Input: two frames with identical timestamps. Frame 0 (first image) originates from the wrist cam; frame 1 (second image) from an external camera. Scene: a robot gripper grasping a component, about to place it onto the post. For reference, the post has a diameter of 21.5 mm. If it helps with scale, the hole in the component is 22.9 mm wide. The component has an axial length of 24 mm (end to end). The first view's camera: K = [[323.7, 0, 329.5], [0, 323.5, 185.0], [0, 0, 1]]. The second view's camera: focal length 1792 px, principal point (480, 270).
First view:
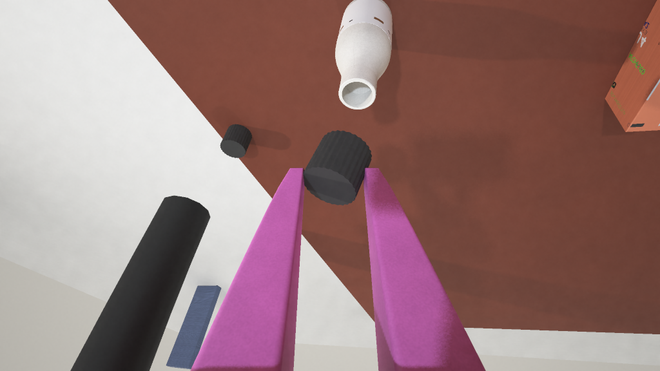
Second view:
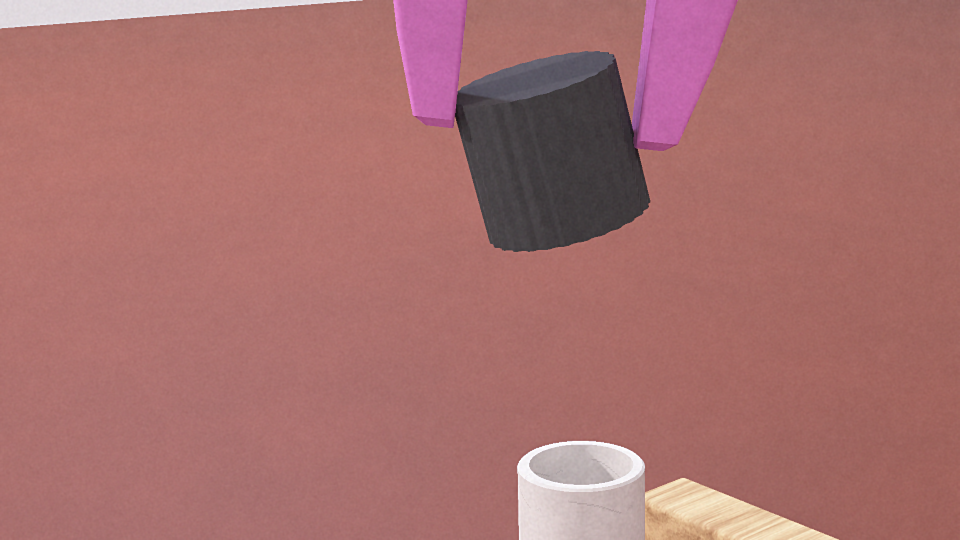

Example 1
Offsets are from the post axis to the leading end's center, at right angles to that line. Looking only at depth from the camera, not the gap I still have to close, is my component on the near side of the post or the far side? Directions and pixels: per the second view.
It's on the near side.
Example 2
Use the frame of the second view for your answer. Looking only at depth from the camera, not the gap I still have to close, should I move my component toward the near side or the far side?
Toward the far side.
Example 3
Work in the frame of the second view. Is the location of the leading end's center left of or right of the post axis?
Left
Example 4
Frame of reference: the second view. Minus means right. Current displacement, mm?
1.6 mm
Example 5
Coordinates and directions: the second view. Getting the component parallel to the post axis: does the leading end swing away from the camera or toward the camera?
Toward
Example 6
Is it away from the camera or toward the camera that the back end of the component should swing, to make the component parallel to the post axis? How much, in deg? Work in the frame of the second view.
Away, 2°
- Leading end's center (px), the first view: (346, 150)
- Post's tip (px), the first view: (357, 95)
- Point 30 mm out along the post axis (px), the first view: (352, 130)
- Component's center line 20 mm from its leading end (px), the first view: (331, 180)
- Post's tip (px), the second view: (581, 464)
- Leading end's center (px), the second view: (569, 219)
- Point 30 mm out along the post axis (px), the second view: (579, 294)
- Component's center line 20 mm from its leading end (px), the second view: (538, 101)
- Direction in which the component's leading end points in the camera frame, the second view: [0.26, 0.92, 0.30]
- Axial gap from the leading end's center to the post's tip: 43.1 mm
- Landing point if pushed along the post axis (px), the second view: (571, 468)
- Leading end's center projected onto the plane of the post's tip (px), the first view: (353, 97)
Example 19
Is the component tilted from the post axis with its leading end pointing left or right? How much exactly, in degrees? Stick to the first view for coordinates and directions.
Right, 13°
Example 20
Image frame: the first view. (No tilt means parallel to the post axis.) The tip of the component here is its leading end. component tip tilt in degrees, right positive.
13
